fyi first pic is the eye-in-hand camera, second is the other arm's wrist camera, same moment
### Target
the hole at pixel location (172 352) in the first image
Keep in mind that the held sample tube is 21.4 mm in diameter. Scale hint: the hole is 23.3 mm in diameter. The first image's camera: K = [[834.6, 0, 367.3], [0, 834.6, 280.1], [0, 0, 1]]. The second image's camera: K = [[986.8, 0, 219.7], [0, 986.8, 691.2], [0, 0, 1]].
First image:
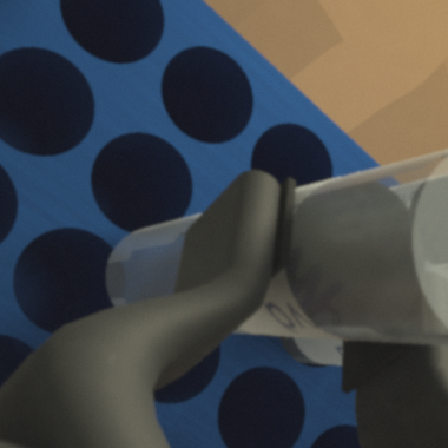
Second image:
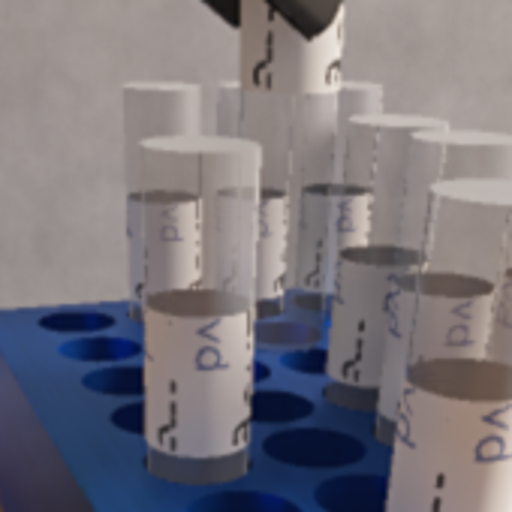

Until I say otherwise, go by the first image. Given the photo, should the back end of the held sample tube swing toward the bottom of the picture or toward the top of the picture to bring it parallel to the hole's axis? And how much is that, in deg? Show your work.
Tip at (155, 277)
50 mm back along its center line: (255, 268)
If it were straight, that would be at (256, 260)
The difference has a component of 7.3 px toward the bottom of the picture
At about 6.15 px/mm, that's 7.3 / 6.15 = 1.2 mm
Its back end leans asin(1.2 / 50) = 1° that way, so its tip points toward the top of the picture
=> 1° up

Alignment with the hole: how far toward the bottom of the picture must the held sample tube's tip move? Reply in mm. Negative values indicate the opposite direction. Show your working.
Tip at (155, 277), hole at (172, 352)
Gap along the axis ≈ 10.3 mm
Pushed straight in, it lands at (140, 280)
Its miss has a component of 73.5 px toward the top of the picture
Scale that way ≈ 4.45 px/mm
Offset = 73.5 / 4.45 = 16.5 mm
=> 16.5

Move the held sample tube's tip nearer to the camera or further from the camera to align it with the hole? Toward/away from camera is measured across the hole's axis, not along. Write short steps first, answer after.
The first image: tip at (155, 277), hole at (172, 352)
The second image: tip at (278, 341), hole at (267, 405)
Let g be the gap along the axis, d the offset away from the first image's camera, and s the offset downward in the first image
s ≈ -16.5 mm
In the first image it looks -4.8 mm out along the axis: 0.34 g + 0.93 d + 0.12 s = -4.8
In the second image it looks 15.6 mm out along the axis: 0.94 g - 0.16 d - 0.29 s = 15.6
Solving: g = 10.3 mm, d = -6.8 mm
=> further

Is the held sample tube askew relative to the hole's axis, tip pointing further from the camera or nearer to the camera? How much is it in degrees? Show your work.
If it were straight, the held sample tube would be seen about 19° from end-on
It's seen about 18° from end-on
Its back end leans 19 - 18 = 1° nearer to the camera, so its tip points further from the camera
=> 1° further

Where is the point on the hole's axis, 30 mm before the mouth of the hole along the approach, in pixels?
(225, 355)

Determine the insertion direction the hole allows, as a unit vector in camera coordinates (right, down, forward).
[-0.54, 0.05, 0.84]

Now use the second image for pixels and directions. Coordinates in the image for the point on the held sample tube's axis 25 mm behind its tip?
(283, 233)

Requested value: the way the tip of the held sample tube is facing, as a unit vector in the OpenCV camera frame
[0.00, 0.80, 0.60]

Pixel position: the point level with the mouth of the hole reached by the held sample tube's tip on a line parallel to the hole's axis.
(276, 381)

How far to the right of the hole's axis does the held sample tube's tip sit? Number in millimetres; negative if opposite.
2.0

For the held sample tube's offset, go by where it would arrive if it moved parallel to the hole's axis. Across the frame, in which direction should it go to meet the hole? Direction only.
left
